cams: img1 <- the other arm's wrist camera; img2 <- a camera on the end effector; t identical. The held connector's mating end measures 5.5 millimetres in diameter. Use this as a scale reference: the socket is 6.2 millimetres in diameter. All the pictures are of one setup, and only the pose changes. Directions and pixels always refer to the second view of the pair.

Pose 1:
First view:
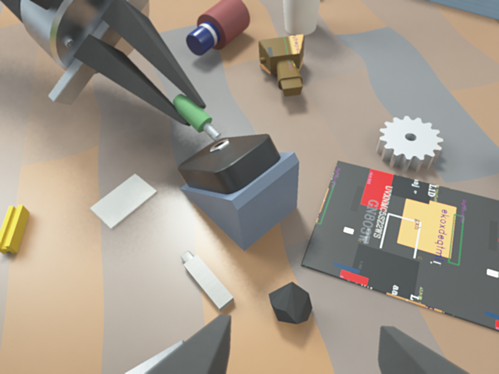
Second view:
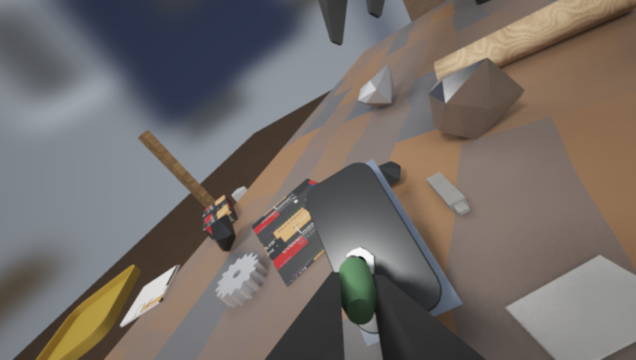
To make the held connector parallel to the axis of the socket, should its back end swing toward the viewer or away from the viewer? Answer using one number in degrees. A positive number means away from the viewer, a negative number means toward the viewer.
25.1

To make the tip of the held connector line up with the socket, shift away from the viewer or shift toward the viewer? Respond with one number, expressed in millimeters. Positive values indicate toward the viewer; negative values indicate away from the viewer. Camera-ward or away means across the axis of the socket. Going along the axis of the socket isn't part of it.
1.8

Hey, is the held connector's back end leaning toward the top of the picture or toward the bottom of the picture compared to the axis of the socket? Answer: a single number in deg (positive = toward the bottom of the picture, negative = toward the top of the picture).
21.4

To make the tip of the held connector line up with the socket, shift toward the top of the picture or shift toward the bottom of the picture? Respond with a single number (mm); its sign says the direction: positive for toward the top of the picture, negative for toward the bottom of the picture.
-0.5

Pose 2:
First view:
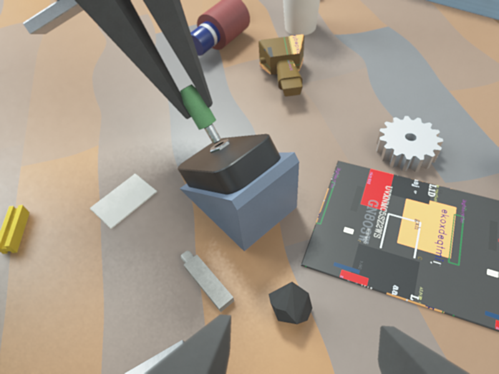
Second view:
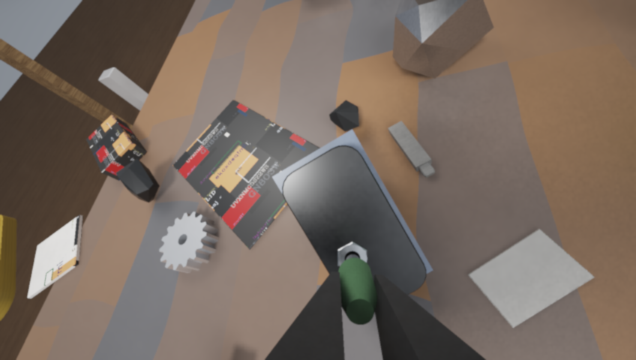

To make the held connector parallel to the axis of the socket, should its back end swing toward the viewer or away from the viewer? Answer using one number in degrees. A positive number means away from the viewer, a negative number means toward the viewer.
0.0

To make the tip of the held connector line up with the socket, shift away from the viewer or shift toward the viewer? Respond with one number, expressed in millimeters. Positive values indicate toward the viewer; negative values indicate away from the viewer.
0.0

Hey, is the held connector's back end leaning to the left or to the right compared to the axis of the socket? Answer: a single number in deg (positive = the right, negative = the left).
0.0

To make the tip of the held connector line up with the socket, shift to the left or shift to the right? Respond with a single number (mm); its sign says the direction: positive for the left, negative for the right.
0.0
